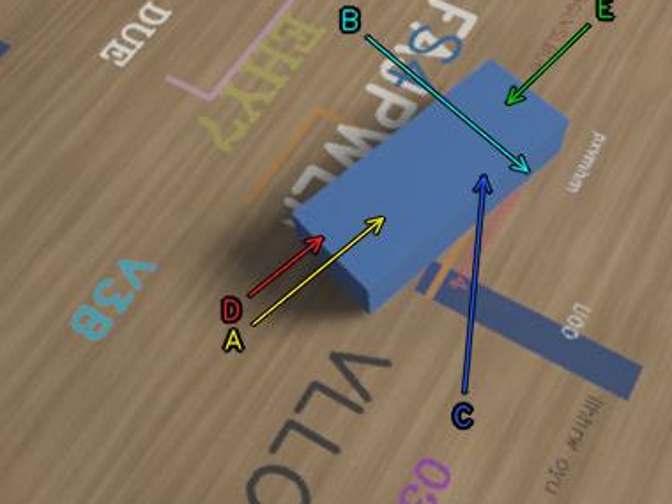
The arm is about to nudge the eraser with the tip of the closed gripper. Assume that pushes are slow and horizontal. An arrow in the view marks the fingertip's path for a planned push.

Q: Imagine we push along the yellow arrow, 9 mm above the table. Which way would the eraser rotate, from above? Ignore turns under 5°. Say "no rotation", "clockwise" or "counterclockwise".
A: no rotation
